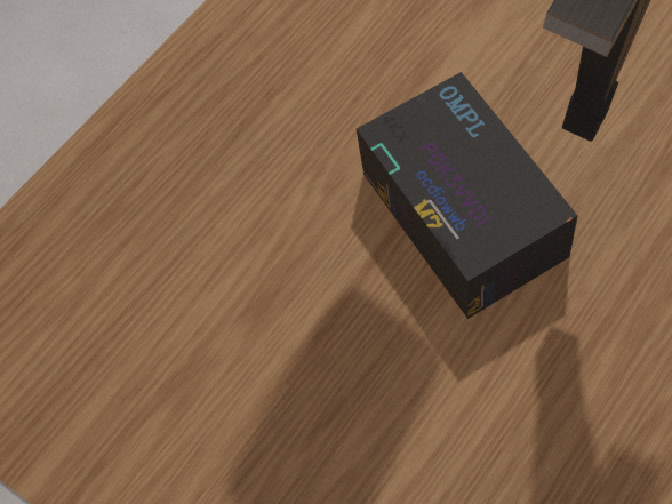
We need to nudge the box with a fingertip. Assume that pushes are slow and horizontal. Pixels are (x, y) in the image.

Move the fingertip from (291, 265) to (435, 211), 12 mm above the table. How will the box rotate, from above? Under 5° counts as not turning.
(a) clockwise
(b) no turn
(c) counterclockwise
b
